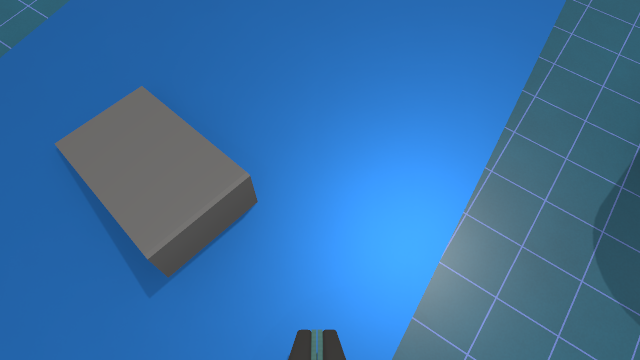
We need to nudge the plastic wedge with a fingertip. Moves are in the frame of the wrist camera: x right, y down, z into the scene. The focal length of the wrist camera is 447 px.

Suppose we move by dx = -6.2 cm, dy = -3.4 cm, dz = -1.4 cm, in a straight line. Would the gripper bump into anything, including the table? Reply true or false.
false
